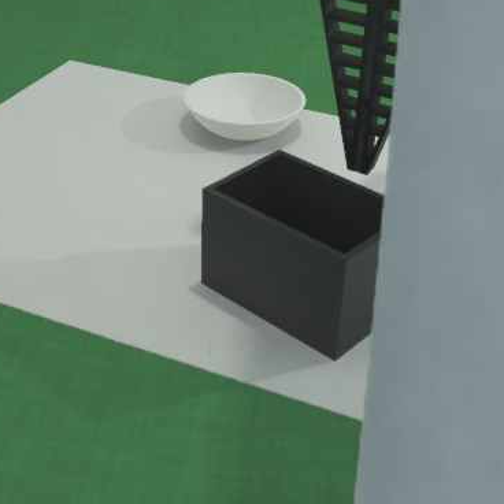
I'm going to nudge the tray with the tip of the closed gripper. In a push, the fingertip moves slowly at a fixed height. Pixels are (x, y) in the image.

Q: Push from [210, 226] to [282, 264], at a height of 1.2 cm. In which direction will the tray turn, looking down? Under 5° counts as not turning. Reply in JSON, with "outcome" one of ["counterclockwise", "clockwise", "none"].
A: {"outcome": "none"}
